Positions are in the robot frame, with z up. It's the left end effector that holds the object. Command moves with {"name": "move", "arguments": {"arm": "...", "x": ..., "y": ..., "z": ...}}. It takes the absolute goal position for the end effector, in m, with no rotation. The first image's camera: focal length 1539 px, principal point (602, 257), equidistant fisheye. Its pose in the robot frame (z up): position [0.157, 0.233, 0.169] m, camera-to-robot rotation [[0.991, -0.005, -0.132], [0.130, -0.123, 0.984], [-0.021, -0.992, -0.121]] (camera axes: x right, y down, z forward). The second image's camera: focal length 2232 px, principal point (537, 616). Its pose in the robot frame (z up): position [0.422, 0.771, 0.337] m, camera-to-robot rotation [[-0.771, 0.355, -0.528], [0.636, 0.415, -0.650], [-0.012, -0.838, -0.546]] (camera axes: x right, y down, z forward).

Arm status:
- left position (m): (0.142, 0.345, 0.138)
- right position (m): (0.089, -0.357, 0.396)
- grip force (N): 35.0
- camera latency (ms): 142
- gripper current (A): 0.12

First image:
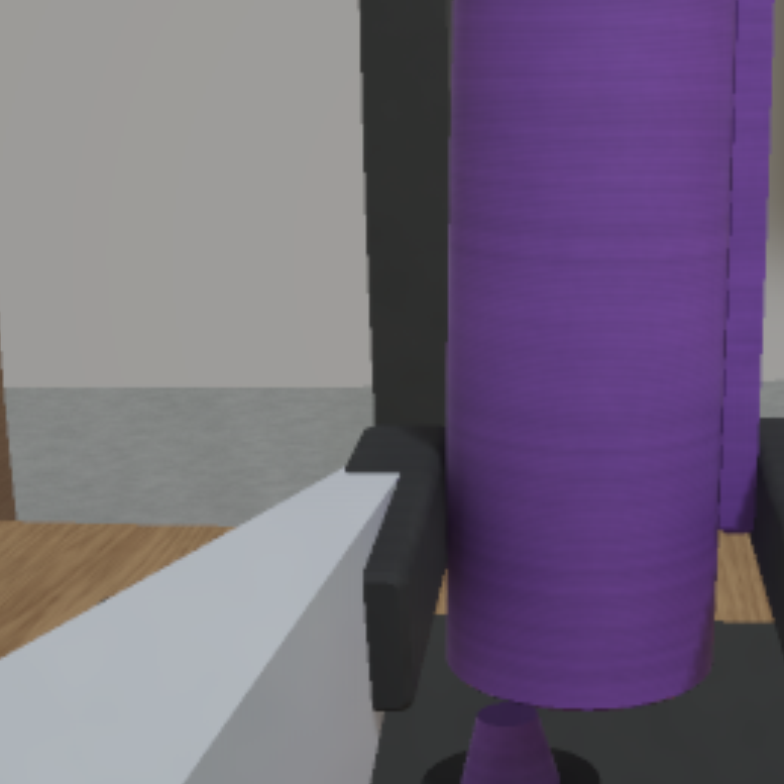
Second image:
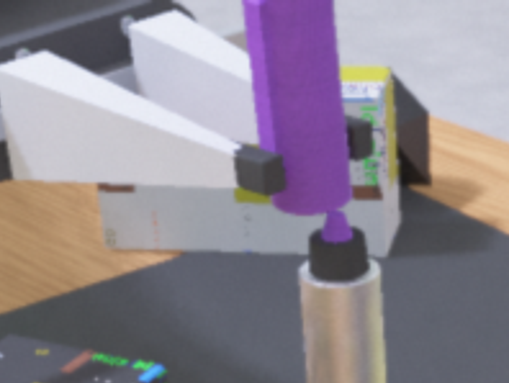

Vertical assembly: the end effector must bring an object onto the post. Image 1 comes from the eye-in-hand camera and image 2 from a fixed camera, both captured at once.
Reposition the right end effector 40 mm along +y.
{"name": "move", "arguments": {"arm": "right", "x": 0.089, "y": -0.317, "z": 0.396}}

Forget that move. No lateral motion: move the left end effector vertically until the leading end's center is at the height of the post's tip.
{"name": "move", "arguments": {"arm": "left", "x": 0.142, "y": 0.345, "z": 0.133}}
